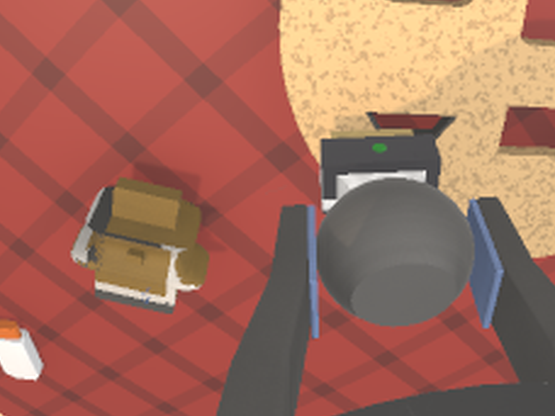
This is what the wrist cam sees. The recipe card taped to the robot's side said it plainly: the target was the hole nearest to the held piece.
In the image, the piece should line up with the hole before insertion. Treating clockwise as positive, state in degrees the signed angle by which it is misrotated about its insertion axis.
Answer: -4°
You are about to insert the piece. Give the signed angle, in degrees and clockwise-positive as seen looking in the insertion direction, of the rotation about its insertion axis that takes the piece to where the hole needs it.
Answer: +4°
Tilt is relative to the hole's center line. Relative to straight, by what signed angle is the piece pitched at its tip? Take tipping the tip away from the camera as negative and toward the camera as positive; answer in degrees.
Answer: +3°
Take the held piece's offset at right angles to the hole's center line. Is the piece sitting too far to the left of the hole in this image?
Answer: Yes
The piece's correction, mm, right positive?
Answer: 15.0 mm
